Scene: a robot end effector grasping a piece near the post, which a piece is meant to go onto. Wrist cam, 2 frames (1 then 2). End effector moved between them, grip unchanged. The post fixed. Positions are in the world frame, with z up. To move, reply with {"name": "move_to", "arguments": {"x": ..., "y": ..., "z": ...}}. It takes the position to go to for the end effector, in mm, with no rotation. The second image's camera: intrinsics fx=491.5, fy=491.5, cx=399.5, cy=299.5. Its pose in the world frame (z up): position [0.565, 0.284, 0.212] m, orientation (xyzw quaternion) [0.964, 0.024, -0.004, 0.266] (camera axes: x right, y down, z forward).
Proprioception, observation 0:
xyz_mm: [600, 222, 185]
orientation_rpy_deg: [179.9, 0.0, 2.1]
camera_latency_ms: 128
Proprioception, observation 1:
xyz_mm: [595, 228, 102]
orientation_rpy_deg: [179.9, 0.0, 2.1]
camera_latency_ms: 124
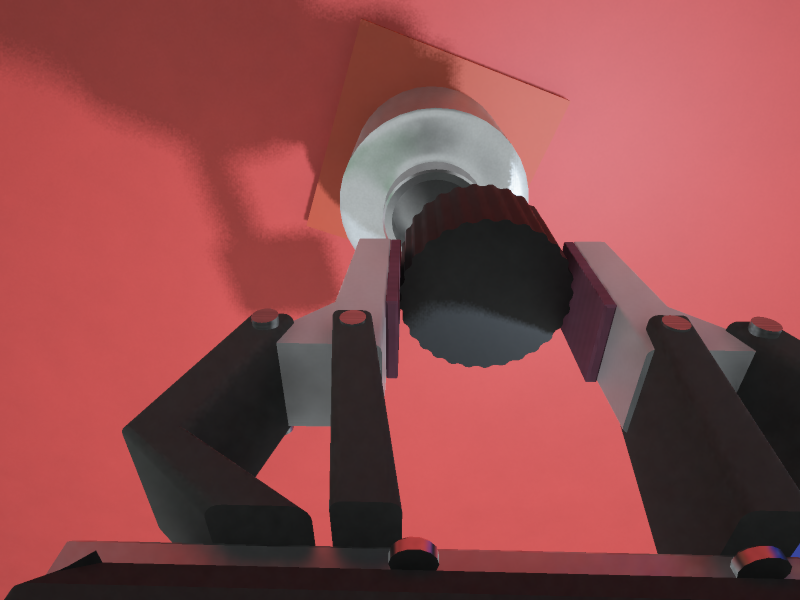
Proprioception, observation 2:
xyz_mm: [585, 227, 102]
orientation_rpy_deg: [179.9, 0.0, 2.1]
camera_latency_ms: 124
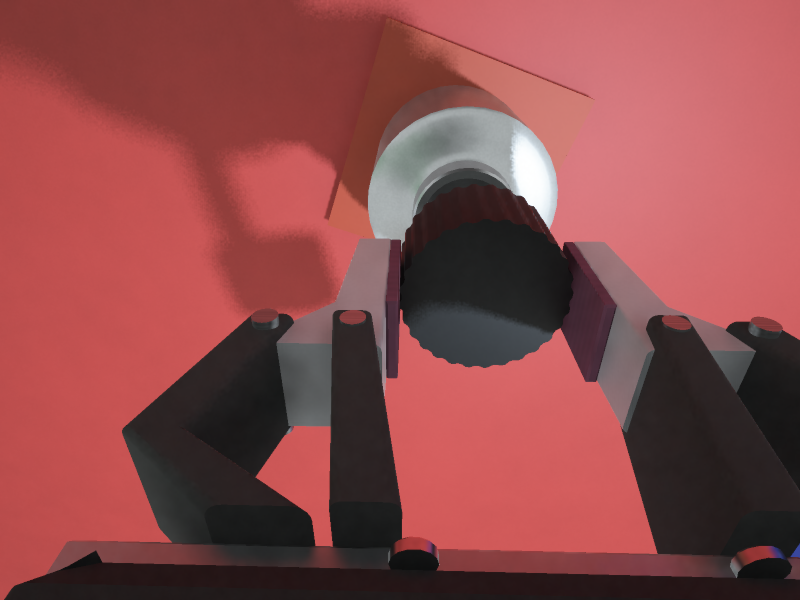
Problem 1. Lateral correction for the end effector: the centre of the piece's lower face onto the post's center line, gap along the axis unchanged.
{"name": "move_to", "arguments": {"x": 585, "y": 227, "z": 102}}
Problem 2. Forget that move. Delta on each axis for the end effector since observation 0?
[-15, 5, -83]
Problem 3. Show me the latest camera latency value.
124 ms
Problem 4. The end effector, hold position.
{"name": "move_to", "arguments": {"x": 585, "y": 227, "z": 102}}
